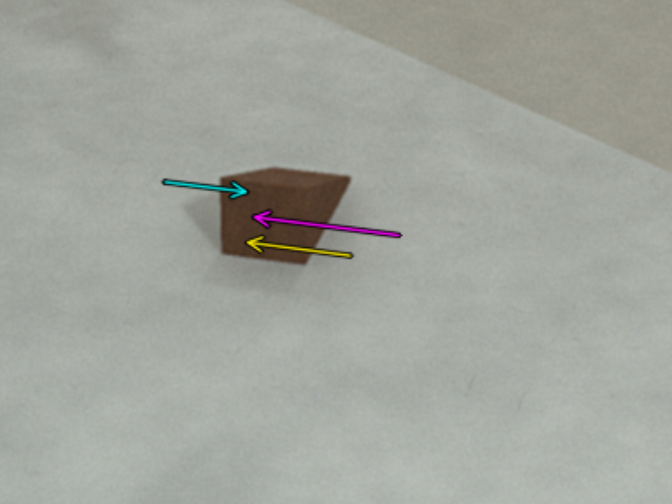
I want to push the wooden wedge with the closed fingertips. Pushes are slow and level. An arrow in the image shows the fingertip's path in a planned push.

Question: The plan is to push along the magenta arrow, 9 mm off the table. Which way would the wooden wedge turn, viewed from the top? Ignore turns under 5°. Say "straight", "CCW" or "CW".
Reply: CW
